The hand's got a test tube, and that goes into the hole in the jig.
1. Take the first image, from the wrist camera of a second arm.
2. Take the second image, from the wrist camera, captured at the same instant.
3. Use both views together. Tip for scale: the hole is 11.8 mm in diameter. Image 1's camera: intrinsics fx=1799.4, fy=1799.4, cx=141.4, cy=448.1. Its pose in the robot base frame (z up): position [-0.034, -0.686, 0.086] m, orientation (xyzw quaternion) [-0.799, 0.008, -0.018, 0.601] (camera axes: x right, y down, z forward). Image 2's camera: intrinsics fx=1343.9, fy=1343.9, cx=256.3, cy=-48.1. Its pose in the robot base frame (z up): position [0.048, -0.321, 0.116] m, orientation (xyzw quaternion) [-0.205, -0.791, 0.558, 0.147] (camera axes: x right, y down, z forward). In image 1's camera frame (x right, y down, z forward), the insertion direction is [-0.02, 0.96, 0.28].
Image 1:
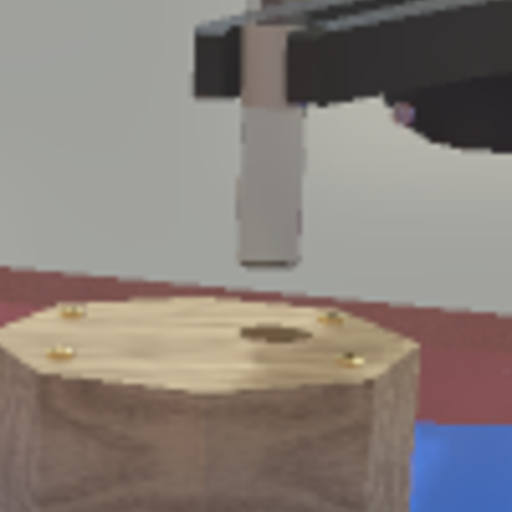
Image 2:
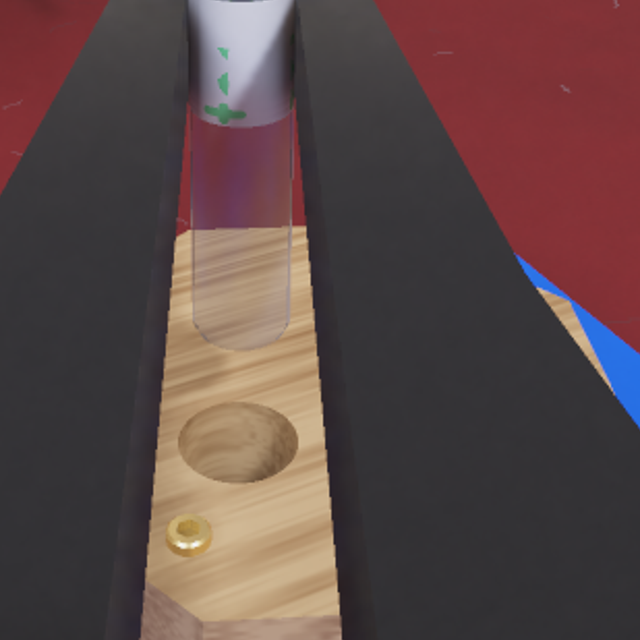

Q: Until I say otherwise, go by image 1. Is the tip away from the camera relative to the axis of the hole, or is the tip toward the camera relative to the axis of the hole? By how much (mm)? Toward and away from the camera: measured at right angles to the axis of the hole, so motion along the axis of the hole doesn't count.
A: 2.8 mm toward

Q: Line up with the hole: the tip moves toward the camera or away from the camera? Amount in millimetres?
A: 2.8 mm away

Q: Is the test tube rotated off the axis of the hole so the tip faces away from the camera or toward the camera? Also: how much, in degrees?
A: 0°

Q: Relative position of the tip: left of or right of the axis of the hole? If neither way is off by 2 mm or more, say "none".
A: none

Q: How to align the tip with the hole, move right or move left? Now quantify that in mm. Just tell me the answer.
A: 1.5 mm right

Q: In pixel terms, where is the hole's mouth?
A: [274, 333]

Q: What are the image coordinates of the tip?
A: [267, 264]

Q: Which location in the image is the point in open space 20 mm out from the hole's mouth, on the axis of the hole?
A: [280, 204]

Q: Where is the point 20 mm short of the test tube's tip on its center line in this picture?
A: [273, 131]

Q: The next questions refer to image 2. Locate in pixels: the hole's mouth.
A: [238, 441]

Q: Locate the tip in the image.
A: [241, 324]

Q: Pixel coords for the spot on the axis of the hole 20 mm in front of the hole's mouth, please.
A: [238, 264]

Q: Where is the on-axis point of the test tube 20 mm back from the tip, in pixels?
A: [241, 139]

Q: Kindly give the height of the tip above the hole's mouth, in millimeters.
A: 11.2

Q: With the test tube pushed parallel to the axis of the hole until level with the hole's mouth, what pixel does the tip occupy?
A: [241, 419]

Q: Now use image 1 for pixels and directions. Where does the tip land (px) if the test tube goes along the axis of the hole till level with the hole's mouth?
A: [265, 337]
